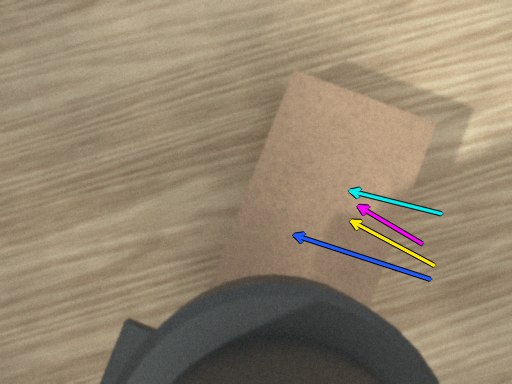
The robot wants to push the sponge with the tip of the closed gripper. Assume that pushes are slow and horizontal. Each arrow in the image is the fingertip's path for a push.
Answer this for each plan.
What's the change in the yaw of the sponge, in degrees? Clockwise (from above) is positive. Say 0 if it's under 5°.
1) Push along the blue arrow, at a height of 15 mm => 28
